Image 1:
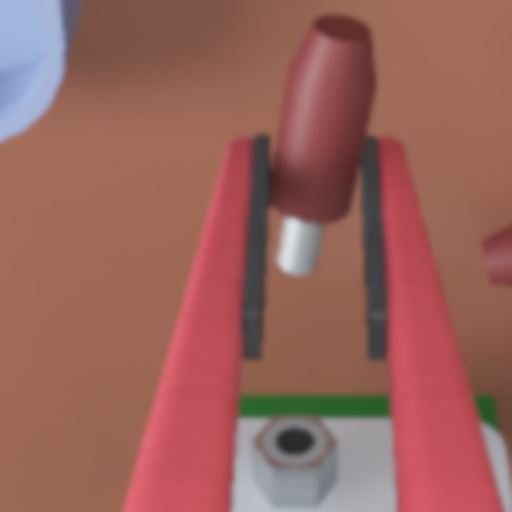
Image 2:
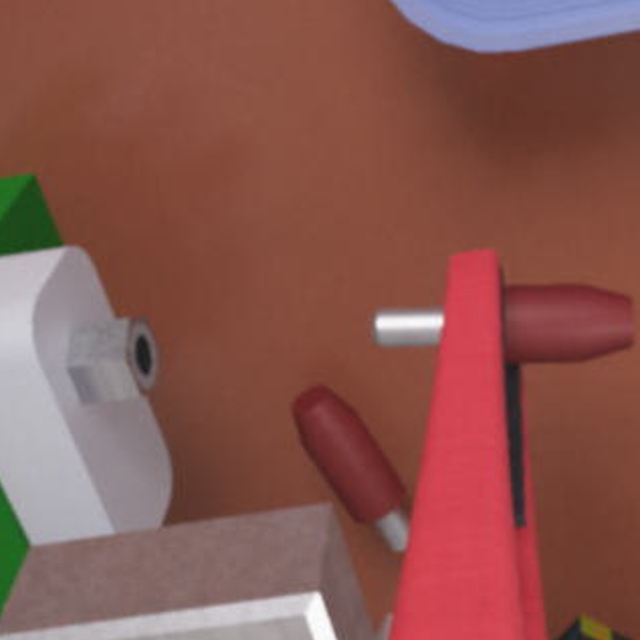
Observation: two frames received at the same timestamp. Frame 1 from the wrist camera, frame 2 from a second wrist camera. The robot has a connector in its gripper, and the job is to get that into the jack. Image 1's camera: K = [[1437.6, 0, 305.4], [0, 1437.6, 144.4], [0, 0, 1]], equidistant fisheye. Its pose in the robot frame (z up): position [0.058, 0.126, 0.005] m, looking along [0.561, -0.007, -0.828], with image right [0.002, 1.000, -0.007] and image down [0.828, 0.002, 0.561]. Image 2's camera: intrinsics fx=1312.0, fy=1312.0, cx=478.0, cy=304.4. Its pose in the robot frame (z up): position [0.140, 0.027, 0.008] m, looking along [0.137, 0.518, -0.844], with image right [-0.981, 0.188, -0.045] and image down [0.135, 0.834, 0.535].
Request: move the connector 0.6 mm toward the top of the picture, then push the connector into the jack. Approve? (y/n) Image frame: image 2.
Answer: No. Swing the connector's rear end 6.4° toward the top of the picture and 7.0° toward the viewer, pivoting on its tip. Then make that move, and slide it straight in.
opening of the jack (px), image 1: [294, 441]
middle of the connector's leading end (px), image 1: [296, 266]
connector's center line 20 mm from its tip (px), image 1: [320, 141]
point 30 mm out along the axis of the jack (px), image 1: [293, 289]
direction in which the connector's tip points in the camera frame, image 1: [-0.16, 0.84, 0.52]
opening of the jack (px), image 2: [143, 355]
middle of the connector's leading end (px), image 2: [373, 328]
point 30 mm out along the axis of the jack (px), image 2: [342, 328]
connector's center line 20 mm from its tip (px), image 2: [515, 324]
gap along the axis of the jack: 34.5 mm
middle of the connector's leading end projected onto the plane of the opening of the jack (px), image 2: [143, 359]
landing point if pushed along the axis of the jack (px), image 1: [297, 443]
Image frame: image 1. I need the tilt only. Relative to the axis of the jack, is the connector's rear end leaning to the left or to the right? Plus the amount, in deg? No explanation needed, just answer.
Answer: 9.2° right
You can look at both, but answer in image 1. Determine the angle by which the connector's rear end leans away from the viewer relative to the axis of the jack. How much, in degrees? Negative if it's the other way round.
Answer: 2.4
